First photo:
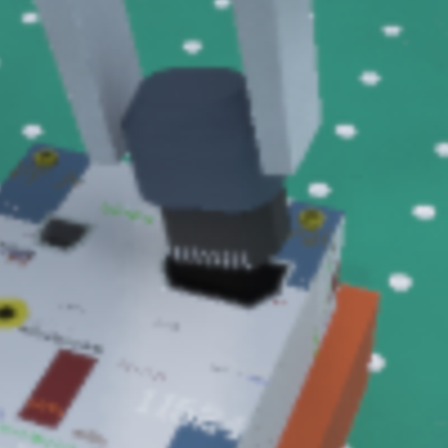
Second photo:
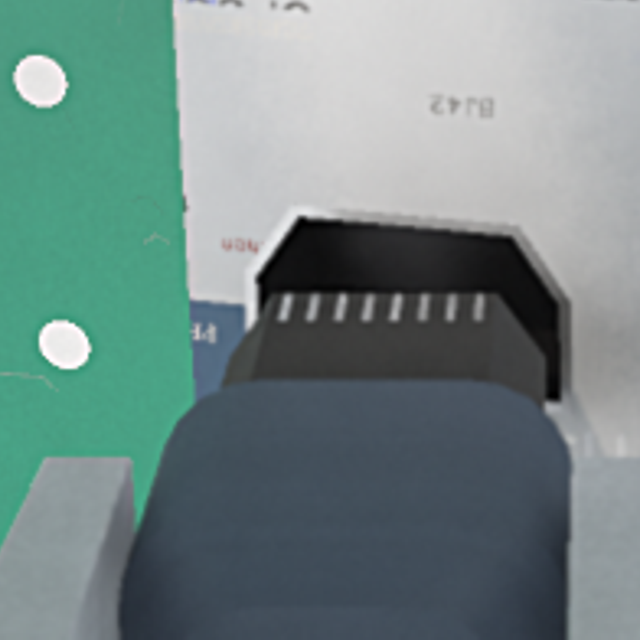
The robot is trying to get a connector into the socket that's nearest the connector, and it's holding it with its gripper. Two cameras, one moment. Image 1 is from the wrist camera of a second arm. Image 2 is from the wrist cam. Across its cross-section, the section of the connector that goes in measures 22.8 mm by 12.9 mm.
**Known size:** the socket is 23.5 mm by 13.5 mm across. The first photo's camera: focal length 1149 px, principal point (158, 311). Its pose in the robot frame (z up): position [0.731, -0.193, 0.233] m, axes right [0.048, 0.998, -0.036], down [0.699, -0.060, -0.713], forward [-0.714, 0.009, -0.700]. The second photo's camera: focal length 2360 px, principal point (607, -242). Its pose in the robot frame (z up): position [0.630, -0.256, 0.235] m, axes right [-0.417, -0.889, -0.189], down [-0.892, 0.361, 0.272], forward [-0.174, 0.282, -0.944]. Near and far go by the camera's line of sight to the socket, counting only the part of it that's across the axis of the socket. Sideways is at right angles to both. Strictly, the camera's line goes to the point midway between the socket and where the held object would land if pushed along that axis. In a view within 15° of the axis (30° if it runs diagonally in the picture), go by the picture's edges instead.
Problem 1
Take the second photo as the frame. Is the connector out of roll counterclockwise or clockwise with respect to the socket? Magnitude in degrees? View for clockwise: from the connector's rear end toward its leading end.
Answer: 0°

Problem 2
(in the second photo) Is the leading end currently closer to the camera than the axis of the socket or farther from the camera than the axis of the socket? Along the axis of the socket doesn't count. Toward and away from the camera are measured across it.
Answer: farther

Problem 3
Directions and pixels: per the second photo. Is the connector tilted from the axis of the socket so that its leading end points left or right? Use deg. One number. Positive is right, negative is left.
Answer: -10
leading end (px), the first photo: (225, 245)
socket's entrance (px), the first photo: (221, 273)
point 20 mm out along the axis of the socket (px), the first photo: (221, 192)
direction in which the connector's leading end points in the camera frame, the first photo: [0.21, 0.75, 0.63]
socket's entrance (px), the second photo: (406, 307)
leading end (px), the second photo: (387, 371)
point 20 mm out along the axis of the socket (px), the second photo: (325, 454)
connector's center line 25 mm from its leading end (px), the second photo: (351, 583)
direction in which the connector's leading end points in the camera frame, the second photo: [0.00, -0.28, 0.96]
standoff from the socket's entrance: 5.4 mm
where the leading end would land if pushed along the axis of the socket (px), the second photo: (407, 334)
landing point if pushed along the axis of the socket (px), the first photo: (225, 266)
